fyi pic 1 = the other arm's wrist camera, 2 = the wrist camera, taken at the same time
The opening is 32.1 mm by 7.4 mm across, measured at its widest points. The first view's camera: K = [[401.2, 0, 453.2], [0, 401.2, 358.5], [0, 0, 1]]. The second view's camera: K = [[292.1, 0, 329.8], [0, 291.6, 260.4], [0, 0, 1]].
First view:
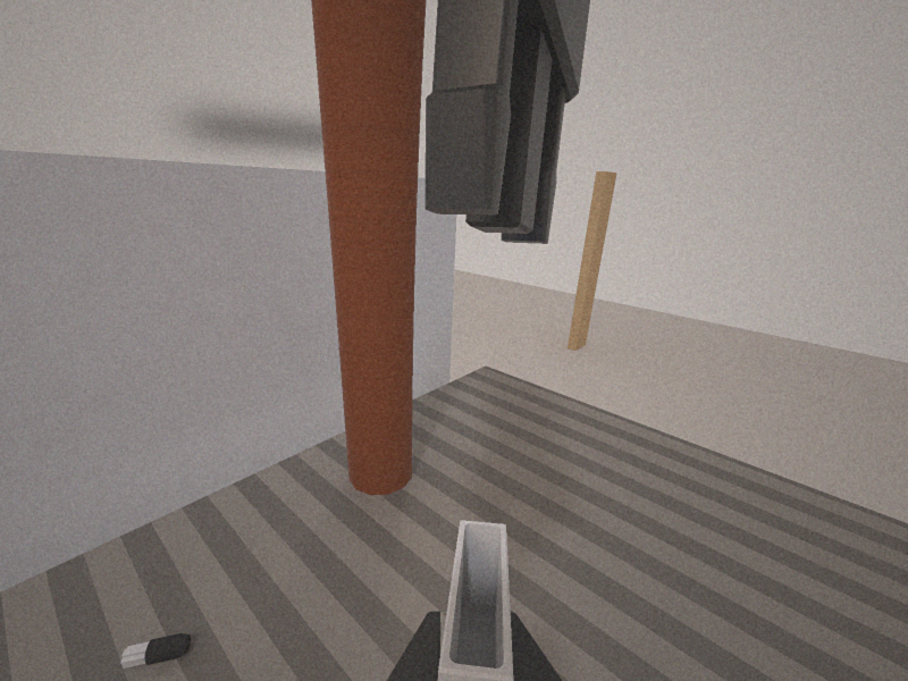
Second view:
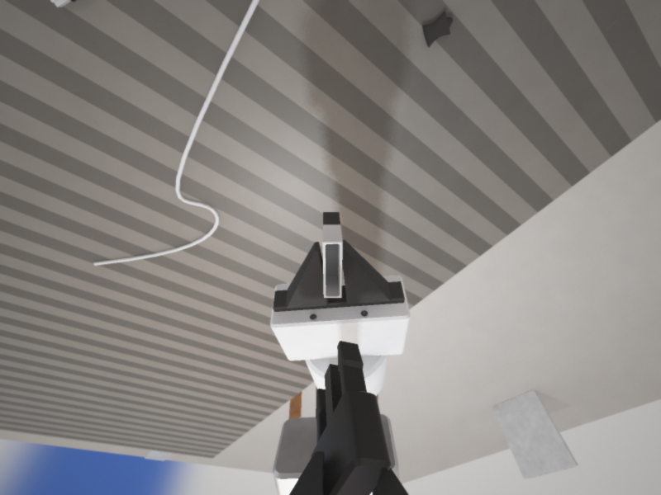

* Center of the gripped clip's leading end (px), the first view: (499,230)
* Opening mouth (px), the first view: (480,579)
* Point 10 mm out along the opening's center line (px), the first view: (483,526)
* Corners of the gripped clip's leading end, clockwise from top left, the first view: (422,208), (489,208), (548,244), (505,242)
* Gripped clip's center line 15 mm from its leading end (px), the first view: (512,100)
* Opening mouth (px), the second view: (332,271)
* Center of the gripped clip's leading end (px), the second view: (336,370)
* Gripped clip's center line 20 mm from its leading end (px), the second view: (340,423)
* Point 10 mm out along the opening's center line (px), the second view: (333,282)
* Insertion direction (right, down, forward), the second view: [-0.01, -0.49, 0.87]
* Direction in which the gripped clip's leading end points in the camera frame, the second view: [-0.06, -0.49, 0.87]
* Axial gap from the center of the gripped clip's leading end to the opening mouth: 56.8 mm
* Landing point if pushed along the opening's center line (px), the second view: (332,283)
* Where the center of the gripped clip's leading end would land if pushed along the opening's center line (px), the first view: (478,614)
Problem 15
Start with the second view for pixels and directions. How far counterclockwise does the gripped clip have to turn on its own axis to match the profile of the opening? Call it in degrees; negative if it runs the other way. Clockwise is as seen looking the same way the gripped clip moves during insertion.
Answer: 18
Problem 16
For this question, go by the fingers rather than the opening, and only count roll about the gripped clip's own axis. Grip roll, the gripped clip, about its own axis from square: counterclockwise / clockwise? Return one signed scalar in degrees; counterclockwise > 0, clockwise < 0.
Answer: -18
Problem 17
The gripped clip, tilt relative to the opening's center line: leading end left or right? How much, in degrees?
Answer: 2° left
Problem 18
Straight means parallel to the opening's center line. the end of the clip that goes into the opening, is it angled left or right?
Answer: left
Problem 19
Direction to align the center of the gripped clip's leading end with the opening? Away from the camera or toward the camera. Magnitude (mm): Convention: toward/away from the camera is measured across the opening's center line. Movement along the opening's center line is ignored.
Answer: 7.5 mm toward
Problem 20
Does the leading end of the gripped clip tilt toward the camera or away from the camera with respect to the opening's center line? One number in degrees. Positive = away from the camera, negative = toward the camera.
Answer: 0
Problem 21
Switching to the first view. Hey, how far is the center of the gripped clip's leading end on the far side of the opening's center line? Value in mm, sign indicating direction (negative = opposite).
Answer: -7.5
